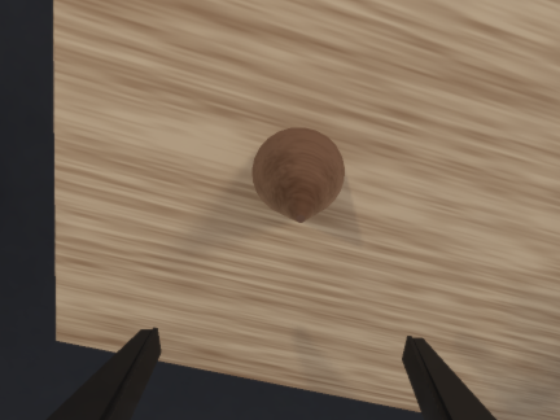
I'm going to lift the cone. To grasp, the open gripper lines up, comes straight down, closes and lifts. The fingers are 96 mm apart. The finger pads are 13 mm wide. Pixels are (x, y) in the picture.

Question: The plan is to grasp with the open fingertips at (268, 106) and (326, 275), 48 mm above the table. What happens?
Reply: It's held firmly, and lifts cleanly.
